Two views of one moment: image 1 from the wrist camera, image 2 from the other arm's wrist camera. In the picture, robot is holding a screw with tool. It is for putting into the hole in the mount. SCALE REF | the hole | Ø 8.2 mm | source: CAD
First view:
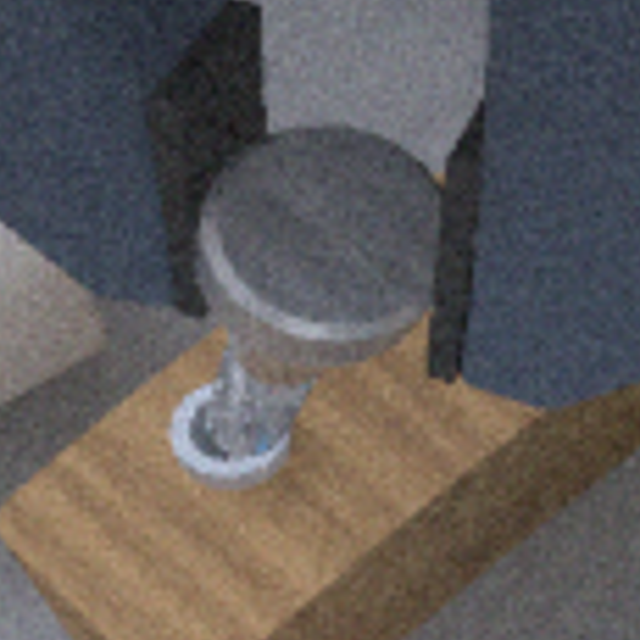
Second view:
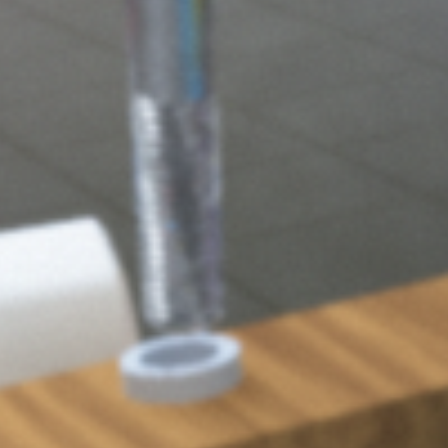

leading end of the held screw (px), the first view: (246, 420)
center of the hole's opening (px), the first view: (230, 426)
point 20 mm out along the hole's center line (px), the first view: (202, 317)
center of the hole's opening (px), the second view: (179, 354)
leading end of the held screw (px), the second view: (184, 311)
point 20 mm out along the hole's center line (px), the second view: (152, 160)
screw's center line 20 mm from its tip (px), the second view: (175, 140)
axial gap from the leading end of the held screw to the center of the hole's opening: 5 mm
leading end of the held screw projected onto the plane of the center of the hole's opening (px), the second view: (191, 363)
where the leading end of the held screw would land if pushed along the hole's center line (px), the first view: (252, 446)
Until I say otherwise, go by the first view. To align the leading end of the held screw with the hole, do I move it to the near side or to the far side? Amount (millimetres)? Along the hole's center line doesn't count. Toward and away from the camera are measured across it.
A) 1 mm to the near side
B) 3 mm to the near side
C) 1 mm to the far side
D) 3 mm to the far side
D
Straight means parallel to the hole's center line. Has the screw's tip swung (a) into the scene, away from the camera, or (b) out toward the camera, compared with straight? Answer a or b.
a
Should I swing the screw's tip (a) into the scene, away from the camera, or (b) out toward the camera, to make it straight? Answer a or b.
b
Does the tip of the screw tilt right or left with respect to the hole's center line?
left
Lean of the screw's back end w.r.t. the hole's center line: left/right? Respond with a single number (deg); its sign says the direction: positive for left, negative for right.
-8.1
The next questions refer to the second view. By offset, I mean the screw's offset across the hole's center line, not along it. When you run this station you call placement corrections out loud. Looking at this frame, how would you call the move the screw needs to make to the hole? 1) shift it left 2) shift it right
1
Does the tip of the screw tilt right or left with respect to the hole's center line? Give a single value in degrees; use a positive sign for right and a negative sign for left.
-3.9
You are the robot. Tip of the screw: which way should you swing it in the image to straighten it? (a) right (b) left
a
